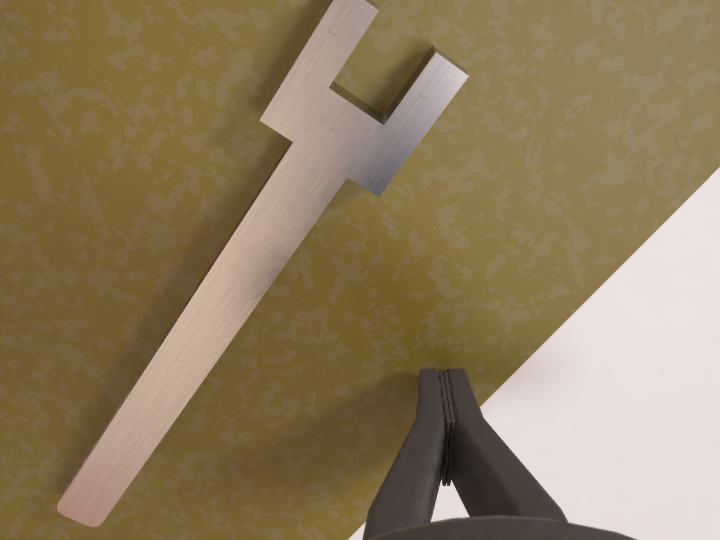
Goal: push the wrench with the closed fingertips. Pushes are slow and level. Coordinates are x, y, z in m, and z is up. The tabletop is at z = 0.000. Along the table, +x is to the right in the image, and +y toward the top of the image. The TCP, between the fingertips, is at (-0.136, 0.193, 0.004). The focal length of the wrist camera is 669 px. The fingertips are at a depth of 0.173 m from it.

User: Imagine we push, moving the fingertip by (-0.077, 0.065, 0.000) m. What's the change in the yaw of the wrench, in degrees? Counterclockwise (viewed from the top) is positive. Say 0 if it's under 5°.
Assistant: 34

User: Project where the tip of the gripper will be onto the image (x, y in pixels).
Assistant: (96, 156)
